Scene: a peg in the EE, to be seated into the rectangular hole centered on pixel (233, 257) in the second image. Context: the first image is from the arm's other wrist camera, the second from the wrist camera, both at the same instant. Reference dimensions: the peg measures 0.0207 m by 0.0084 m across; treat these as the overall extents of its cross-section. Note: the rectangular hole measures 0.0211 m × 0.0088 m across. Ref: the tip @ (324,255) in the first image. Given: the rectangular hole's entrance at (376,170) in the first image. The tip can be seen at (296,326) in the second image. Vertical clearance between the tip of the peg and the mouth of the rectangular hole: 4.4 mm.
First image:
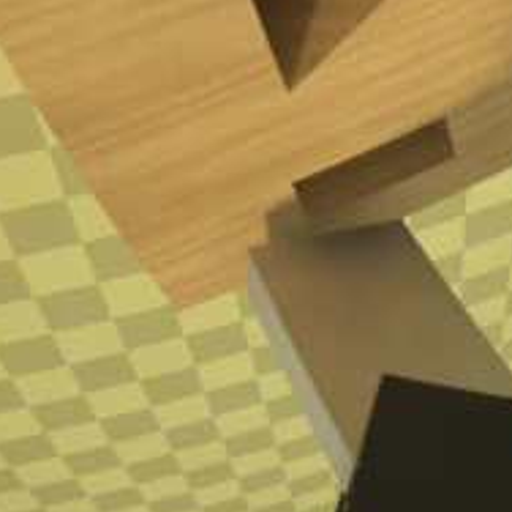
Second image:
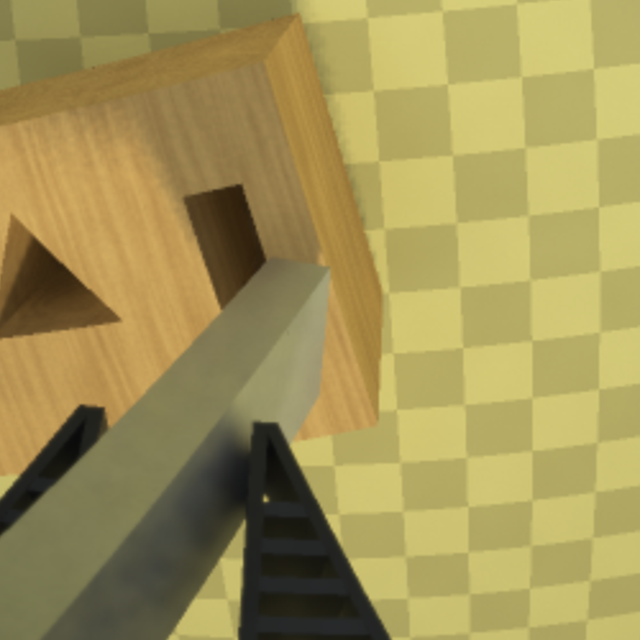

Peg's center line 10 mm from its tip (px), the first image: (353,306)
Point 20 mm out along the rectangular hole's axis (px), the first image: (442,290)
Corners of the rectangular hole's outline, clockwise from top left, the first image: (291,183), (445,116), (455,156), (309,221)
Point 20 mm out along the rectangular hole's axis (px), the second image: (207,317)
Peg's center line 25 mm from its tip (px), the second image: (233,414)
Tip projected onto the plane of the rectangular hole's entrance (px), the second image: (299,313)
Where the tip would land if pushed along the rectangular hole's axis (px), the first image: (312,230)

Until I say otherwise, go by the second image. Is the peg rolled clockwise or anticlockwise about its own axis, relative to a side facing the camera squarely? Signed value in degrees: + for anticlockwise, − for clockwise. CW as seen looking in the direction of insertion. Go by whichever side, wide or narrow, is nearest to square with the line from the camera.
+26

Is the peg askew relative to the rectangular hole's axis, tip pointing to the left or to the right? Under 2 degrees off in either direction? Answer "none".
Right

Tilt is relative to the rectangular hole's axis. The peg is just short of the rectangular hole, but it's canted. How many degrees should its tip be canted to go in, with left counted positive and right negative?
+11°

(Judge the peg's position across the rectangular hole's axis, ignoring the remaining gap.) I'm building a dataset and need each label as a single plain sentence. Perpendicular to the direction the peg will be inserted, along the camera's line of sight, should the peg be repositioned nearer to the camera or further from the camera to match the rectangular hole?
It should be repositioned nearer to the camera.

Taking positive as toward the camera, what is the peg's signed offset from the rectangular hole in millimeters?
-5.5 mm

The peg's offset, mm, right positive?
11.3 mm

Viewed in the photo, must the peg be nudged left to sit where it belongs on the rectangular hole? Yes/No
Yes

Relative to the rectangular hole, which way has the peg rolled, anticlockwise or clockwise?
Clockwise

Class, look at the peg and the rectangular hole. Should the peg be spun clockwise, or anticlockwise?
anticlockwise
